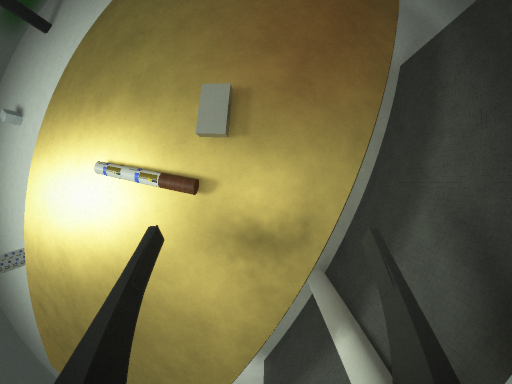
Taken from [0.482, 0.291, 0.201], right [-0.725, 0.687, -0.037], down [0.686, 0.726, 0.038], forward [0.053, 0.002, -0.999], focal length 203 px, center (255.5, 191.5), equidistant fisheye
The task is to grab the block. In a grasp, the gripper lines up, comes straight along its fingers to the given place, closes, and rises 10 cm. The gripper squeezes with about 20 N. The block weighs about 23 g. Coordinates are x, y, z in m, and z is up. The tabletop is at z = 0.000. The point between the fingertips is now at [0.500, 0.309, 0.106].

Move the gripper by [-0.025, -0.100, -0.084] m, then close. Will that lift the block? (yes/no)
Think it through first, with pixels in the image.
Open fingertips: [159, 120] and [265, 114]
Their height above the table: 0.022 m
Way in: clear.
Between the pads: nothing. They close 0.004 m short of it.
Answer: no

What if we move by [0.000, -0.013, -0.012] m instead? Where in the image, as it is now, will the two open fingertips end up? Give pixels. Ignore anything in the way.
[156, 211] and [342, 213]
